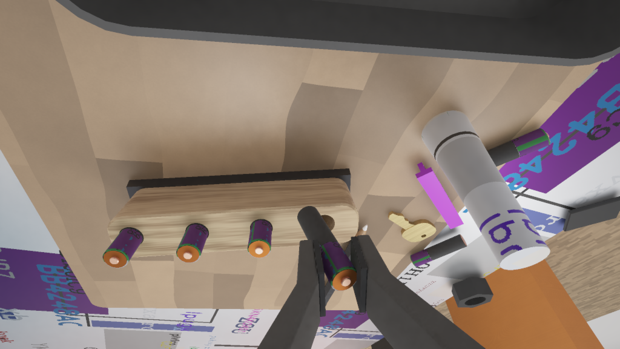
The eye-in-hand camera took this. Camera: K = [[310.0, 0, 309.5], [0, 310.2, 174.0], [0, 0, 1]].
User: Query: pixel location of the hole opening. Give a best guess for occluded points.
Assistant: [323, 224]

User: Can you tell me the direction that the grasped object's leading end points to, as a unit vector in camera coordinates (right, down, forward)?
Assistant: [-0.31, -0.41, 0.86]

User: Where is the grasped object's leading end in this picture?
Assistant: [307, 215]

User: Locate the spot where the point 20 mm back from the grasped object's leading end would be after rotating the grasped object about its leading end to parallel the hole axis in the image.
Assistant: [311, 241]

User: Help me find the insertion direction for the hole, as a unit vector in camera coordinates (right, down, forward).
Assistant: [-0.08, -0.43, 0.90]

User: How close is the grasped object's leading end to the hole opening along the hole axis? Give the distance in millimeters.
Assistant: 5 mm

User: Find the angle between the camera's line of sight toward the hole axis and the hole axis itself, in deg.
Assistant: 35

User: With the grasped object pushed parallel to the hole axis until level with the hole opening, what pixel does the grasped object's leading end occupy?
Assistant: [306, 209]

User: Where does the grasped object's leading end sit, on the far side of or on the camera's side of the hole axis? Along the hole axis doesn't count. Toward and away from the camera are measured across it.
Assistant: camera's side

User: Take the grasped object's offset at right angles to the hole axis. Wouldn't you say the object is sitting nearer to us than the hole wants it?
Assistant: Yes

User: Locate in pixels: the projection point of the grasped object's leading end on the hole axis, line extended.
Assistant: [325, 230]

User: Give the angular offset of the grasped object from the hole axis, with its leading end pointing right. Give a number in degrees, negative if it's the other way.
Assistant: -13

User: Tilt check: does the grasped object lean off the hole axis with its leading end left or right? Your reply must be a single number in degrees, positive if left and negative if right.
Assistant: 13

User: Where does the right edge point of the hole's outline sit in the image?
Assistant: [334, 222]
